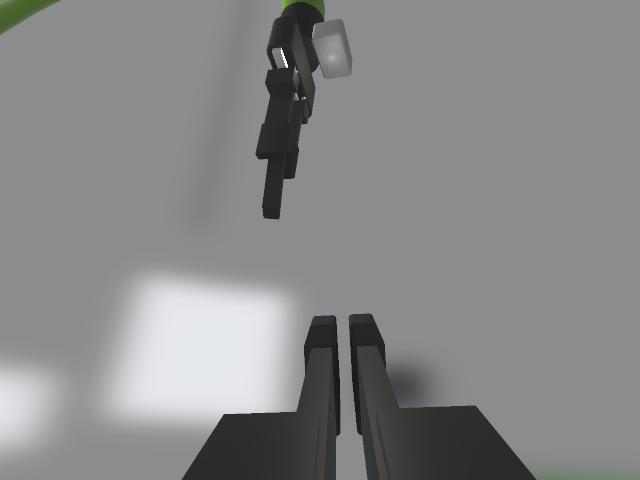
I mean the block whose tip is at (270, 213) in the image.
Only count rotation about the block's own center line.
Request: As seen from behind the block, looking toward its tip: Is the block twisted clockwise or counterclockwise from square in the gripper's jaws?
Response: Counterclockwise
